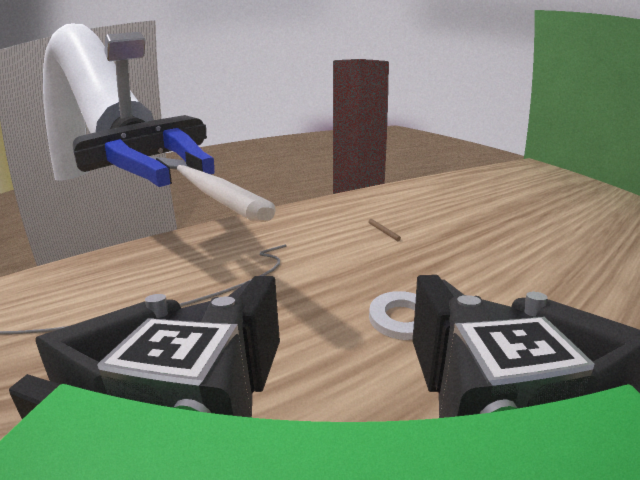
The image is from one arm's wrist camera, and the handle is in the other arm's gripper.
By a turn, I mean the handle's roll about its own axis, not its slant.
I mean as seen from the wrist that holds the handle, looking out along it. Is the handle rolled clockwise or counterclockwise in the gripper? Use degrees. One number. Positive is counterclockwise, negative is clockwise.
18
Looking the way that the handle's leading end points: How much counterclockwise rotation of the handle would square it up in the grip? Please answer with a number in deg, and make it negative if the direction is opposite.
-18
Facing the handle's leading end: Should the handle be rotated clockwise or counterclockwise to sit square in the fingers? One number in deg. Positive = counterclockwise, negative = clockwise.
18
